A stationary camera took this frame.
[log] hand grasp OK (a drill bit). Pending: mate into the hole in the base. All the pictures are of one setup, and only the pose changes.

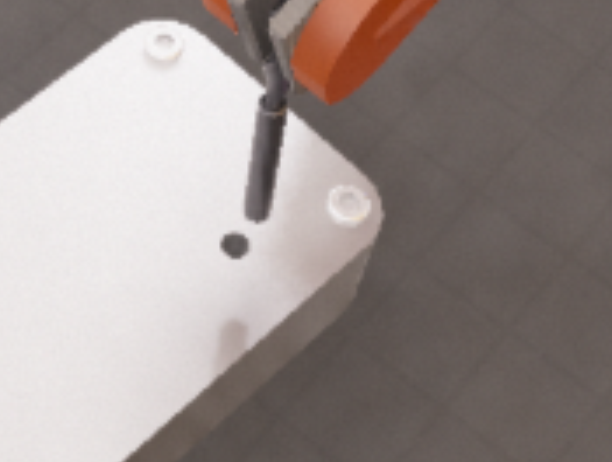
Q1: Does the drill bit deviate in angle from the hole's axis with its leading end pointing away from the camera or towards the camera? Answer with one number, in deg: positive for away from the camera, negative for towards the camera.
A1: -1
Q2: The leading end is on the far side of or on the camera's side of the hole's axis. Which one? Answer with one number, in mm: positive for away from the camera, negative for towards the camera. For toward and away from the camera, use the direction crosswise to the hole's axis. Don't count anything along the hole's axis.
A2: -1
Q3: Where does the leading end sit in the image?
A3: (256, 212)
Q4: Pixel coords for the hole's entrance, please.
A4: (235, 245)
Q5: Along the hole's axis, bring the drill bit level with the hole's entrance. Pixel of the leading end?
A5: (246, 254)
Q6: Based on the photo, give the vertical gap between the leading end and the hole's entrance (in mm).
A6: 10

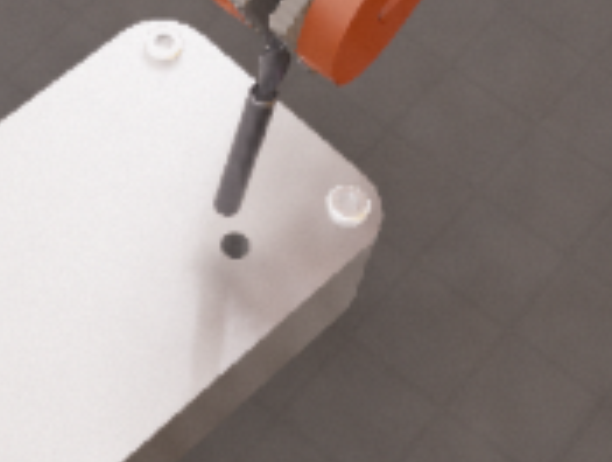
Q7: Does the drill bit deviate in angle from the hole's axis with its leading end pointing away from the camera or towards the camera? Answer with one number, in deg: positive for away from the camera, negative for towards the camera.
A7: -5
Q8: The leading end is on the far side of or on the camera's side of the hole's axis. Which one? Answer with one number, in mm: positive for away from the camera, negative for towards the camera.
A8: 1
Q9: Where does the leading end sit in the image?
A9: (226, 206)
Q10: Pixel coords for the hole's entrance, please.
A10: (235, 245)
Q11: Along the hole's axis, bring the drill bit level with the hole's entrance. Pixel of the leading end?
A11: (220, 232)
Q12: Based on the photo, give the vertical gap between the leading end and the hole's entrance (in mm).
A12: 6

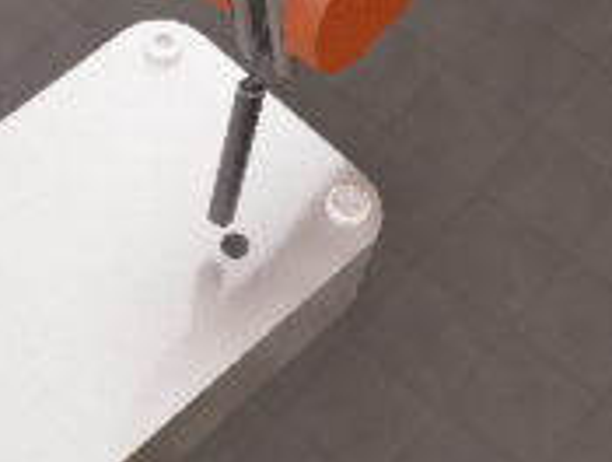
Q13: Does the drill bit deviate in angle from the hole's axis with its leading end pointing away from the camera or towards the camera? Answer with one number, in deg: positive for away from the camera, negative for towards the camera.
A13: -13
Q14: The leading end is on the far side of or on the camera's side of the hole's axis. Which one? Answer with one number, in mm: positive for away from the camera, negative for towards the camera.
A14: 0
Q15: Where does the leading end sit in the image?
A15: (220, 218)
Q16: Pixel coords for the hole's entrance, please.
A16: (235, 245)
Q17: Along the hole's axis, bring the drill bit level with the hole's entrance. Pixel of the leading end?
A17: (215, 238)
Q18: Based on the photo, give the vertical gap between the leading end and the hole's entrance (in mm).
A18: 5

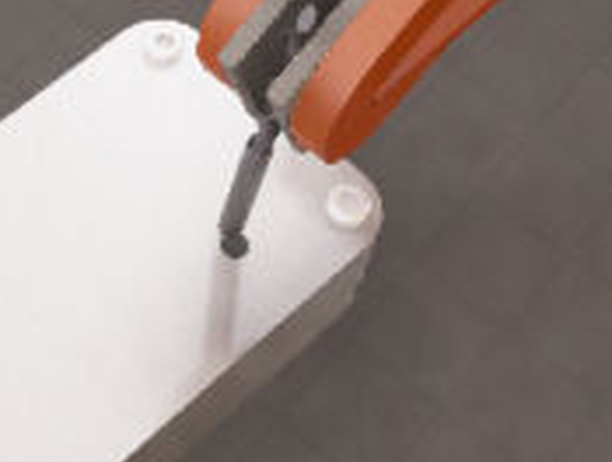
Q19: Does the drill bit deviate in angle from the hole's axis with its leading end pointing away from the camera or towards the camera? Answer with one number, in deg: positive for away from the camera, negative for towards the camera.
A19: 5
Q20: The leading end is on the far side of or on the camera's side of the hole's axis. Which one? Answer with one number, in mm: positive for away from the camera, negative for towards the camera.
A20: 2
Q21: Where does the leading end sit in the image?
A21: (230, 227)
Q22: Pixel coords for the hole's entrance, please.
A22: (235, 245)
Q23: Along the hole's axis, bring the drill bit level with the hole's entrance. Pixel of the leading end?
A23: (230, 229)
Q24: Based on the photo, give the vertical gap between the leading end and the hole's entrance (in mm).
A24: 0

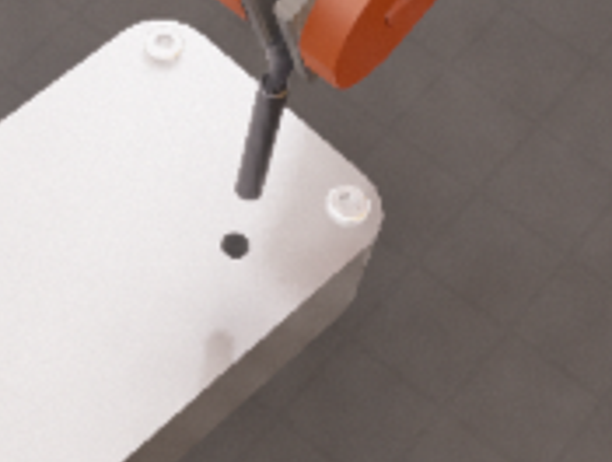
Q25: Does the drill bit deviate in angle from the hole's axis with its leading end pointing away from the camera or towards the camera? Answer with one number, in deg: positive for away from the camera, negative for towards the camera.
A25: 0
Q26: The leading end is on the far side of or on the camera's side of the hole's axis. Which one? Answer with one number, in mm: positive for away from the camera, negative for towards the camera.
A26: 0
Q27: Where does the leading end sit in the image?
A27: (248, 191)
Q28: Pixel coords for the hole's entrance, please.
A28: (235, 245)
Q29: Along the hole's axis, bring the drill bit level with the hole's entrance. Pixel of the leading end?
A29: (235, 245)
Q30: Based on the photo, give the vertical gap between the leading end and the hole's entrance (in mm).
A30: 13

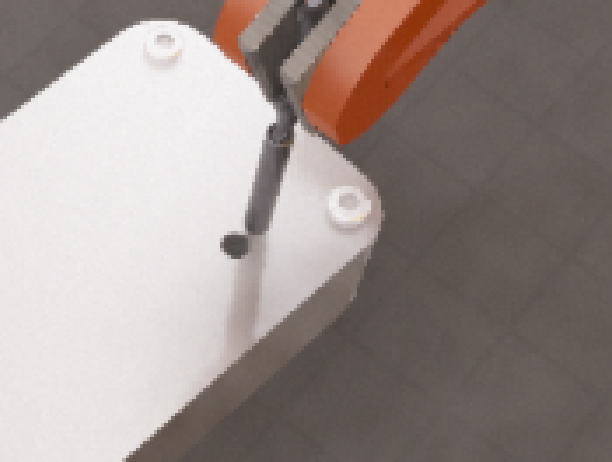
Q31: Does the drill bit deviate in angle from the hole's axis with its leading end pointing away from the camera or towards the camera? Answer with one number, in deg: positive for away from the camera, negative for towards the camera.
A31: 2
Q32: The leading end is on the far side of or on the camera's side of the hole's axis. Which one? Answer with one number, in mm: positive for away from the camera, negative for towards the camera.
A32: 3
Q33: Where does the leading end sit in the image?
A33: (256, 224)
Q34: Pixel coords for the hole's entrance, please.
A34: (235, 245)
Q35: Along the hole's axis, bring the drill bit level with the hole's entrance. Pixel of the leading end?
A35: (255, 228)
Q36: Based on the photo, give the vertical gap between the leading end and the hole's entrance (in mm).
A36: 1

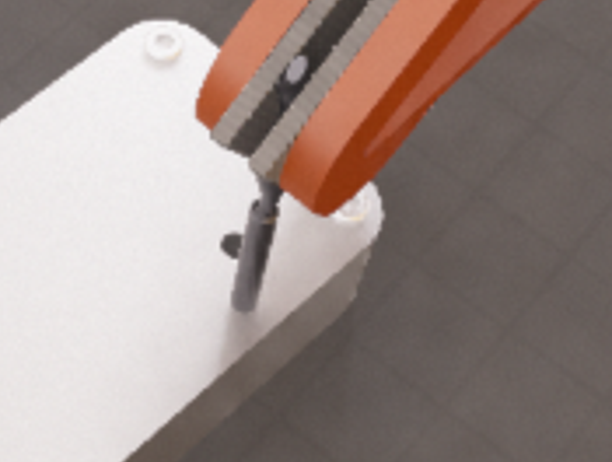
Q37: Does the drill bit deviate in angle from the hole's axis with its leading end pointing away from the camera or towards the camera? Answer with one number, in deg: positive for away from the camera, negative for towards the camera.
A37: 1
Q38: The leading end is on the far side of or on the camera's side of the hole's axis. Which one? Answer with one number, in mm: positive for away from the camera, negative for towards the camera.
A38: -8
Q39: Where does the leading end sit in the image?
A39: (243, 301)
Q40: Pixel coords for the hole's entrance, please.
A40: (235, 245)
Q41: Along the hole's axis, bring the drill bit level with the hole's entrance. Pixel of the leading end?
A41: (243, 302)
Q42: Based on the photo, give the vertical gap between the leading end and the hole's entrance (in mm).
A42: 0

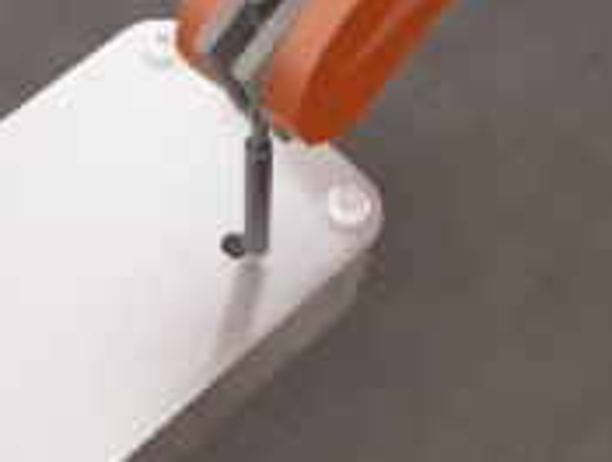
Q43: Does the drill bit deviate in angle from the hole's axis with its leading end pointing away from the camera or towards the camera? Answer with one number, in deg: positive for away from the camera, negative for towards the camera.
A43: 0
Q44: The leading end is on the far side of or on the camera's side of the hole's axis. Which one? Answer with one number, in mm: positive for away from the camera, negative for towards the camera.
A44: -1
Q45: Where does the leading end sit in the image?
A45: (256, 246)
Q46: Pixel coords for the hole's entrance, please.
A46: (235, 245)
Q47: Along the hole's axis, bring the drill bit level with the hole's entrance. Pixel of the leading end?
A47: (254, 254)
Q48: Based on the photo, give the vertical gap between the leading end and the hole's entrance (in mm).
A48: 2
